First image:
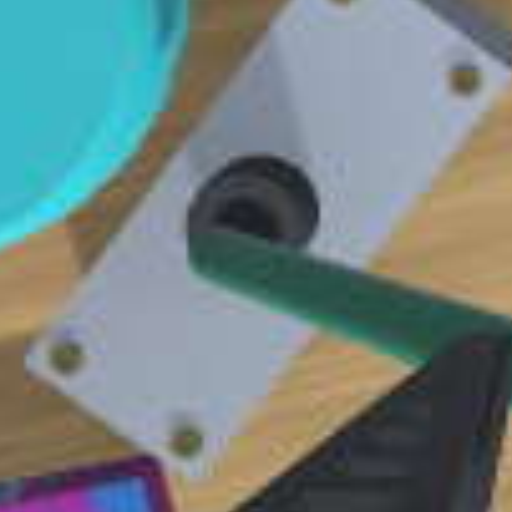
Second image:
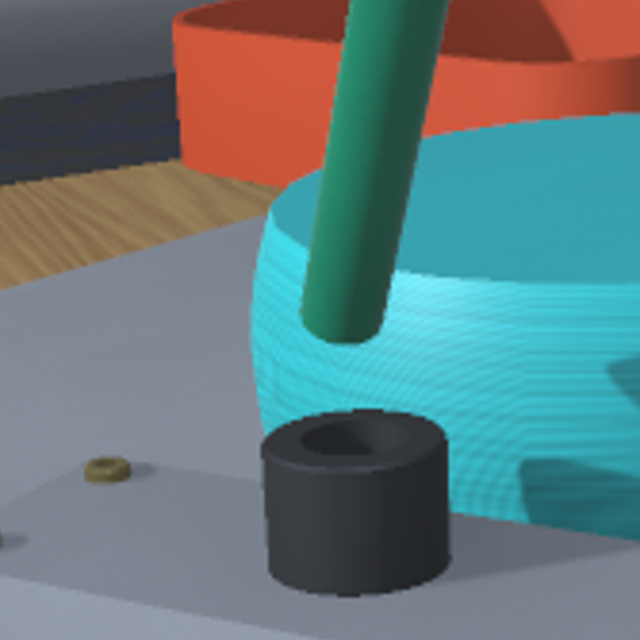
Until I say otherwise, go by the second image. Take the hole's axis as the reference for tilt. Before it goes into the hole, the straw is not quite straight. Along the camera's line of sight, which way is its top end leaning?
Toward the camera
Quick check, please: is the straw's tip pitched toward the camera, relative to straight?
No
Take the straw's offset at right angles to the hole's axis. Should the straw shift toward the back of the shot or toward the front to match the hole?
Toward the front
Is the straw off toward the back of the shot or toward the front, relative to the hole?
Toward the back
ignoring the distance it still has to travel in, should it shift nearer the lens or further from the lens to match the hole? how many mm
nearer the lens, 2 mm
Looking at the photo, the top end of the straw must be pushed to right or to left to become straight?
left
